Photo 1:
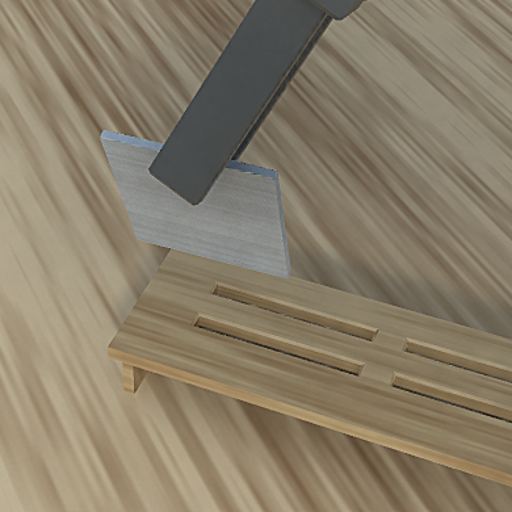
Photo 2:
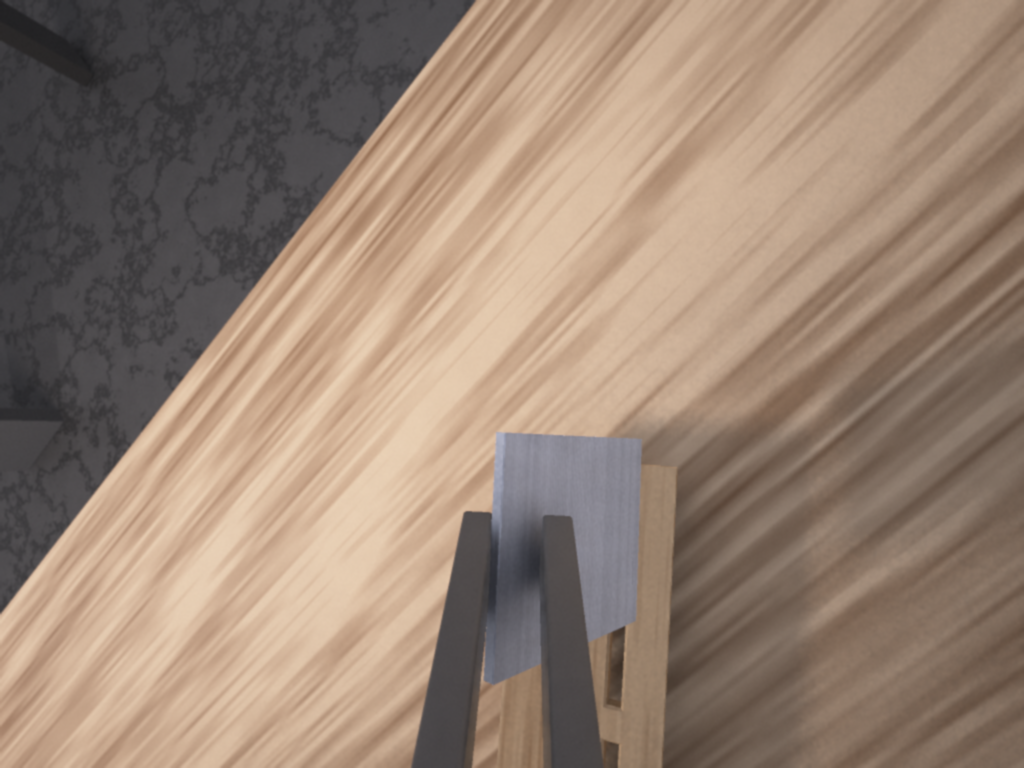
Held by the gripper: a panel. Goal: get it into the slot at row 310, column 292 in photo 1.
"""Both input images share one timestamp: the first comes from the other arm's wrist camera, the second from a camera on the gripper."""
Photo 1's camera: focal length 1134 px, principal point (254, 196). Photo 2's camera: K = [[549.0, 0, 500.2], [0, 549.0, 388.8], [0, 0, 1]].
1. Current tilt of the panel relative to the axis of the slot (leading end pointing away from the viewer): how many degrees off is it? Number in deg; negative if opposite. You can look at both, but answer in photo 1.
+19

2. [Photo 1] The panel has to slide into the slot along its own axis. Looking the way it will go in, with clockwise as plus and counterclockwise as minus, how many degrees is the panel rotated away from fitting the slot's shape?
-2°

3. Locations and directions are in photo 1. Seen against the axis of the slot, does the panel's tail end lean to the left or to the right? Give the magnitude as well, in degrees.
7° left

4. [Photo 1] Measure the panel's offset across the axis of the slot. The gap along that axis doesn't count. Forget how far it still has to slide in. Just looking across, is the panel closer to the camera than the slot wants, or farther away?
farther away
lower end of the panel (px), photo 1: (213, 255)
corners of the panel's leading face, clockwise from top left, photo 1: (140, 232), (291, 271), (288, 279), (137, 240)
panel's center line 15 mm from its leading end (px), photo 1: (206, 227)
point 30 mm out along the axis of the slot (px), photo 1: (300, 223)
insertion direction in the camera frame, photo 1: [-0.04, 0.77, 0.64]
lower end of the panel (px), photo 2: (634, 527)
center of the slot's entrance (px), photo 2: (618, 617)
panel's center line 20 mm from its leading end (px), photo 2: (588, 537)
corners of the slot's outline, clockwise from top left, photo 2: (615, 528), (630, 530), (620, 709), (605, 705)
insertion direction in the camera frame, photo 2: [0.37, 0.08, 0.92]
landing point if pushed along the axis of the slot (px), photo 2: (639, 523)
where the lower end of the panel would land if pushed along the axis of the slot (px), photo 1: (212, 276)
